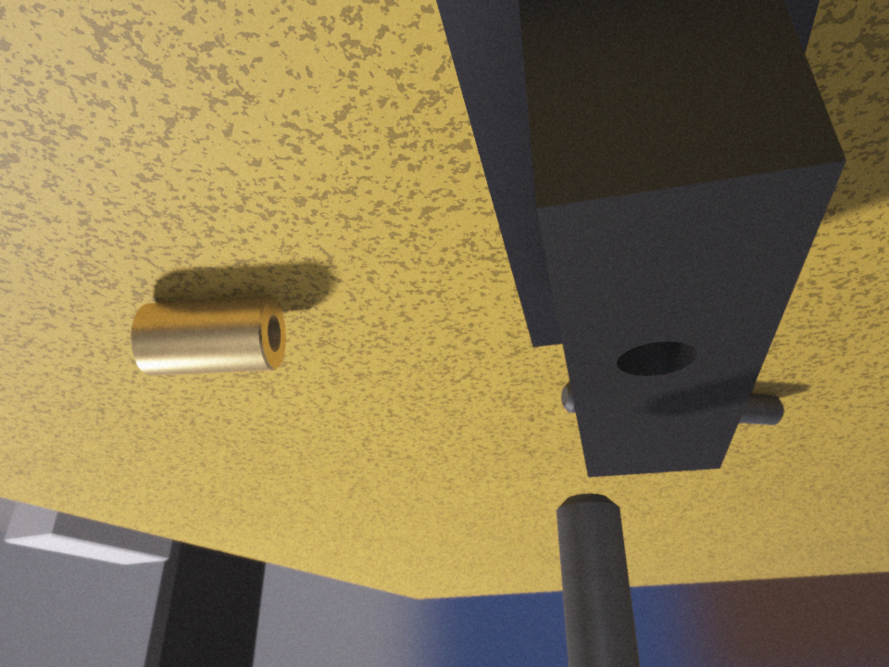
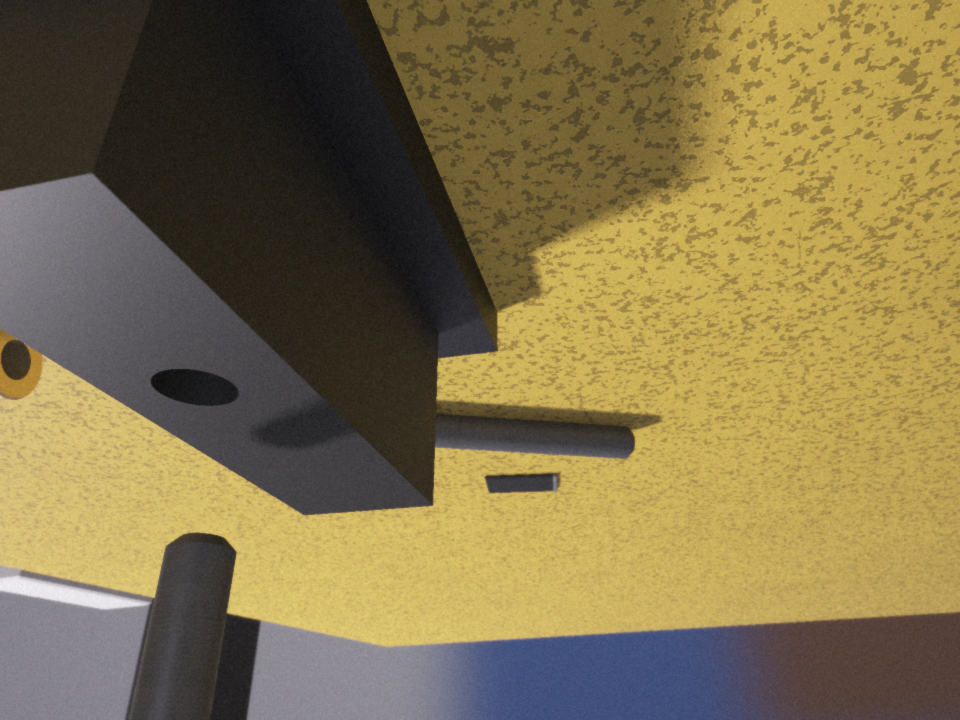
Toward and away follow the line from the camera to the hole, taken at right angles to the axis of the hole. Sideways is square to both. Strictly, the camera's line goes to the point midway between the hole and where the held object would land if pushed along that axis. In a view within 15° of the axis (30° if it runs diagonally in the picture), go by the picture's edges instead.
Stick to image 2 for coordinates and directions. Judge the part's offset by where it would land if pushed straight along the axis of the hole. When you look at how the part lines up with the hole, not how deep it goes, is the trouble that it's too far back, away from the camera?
Yes
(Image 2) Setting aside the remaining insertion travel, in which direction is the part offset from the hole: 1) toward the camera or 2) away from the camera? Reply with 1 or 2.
2
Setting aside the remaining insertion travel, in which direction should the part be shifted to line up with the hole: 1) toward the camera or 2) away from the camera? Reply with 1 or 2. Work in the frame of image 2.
1
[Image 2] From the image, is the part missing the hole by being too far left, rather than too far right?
No
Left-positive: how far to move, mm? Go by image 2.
4.6 mm
